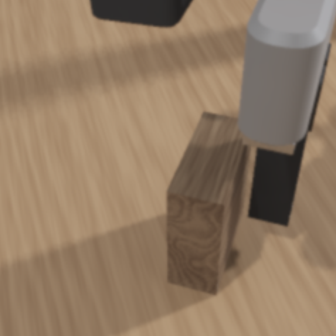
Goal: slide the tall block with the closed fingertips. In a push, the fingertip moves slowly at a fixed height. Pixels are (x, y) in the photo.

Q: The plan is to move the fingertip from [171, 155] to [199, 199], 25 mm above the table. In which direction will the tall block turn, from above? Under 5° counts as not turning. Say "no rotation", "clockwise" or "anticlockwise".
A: clockwise
